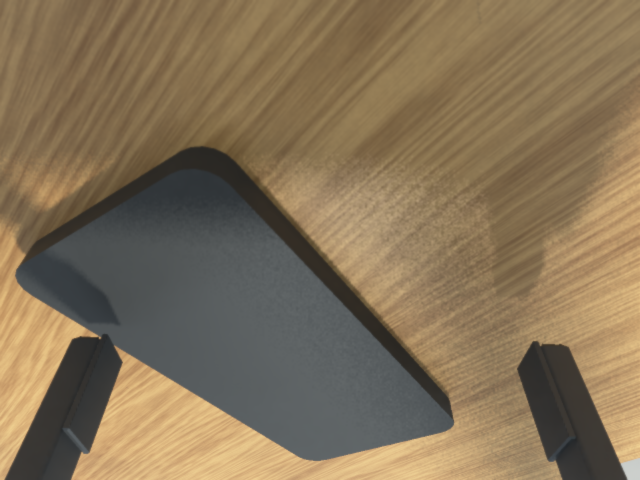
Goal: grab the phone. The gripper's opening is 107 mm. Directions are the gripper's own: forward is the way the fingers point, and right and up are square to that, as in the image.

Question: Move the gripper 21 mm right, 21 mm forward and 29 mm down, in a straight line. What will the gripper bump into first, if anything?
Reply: The phone
